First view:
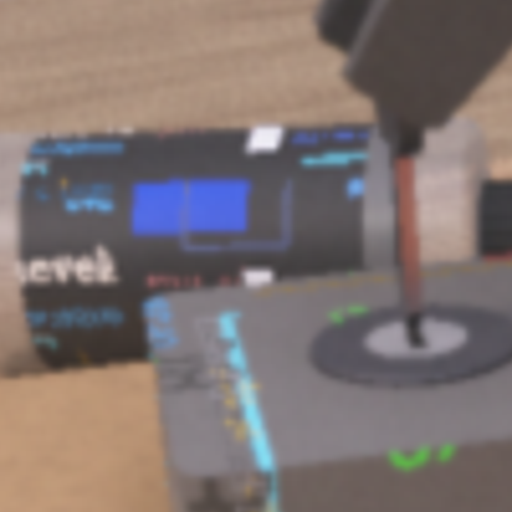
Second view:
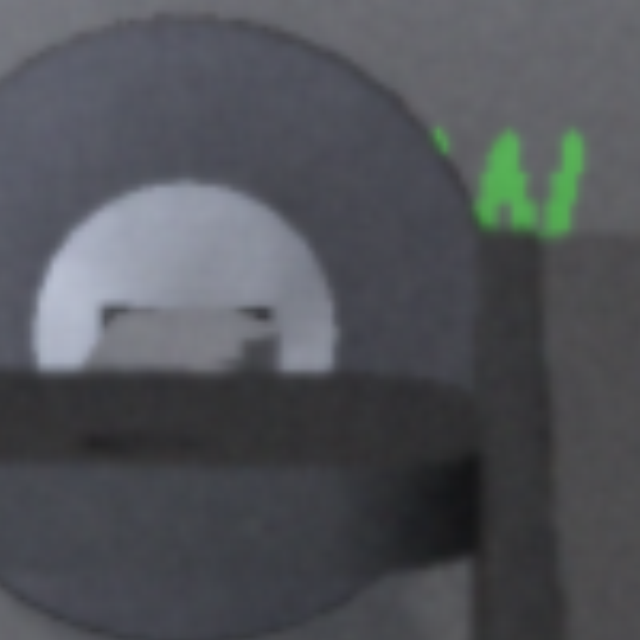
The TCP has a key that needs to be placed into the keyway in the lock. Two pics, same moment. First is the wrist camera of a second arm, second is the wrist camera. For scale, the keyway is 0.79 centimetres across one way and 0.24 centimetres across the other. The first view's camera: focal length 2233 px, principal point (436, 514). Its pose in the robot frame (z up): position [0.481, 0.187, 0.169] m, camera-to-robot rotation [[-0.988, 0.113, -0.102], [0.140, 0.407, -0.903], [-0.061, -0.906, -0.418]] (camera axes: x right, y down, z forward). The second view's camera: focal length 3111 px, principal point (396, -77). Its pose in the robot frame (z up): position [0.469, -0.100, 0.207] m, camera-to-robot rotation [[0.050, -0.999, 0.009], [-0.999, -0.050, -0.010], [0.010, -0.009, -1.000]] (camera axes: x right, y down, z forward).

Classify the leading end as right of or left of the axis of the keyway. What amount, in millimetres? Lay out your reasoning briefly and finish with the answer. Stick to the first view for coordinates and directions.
Leading end at (412, 325), keyway at (416, 338)
Gap along the axis ≈ 1.6 mm
Pushed straight in, it lands at (412, 336)
Its miss has a component of 3.1 px left
Scale that way ≈ 7.47 px/mm
Offset = 3.1 / 7.47 = 0.4 mm
Answer: left, 0.4 mm
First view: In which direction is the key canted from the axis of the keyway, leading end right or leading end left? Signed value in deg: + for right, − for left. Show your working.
Leading end at (412, 325)
20 mm back along its center line: (401, 180)
If it were straight, that would be at (402, 180)
The difference has a component of 0.0 px left
At about 7.69 px/mm, that's 0.0 / 7.69 = 0.0 mm
Its back end leans asin(0.0 / 20) = 0° that way
Answer: 0
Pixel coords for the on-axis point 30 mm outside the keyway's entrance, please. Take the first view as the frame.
(401, 118)
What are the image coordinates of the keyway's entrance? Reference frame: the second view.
(185, 332)
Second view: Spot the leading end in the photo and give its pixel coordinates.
(205, 331)
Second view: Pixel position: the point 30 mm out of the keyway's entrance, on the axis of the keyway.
(136, 435)
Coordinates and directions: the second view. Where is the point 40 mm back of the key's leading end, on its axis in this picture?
(143, 483)
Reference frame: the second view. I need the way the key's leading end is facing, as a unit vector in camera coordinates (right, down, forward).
[-0.01, 0.01, 1.00]
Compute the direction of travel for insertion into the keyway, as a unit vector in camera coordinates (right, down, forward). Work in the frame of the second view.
[-0.01, 0.01, 1.00]
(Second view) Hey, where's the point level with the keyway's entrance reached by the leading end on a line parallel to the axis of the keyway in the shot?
(207, 327)
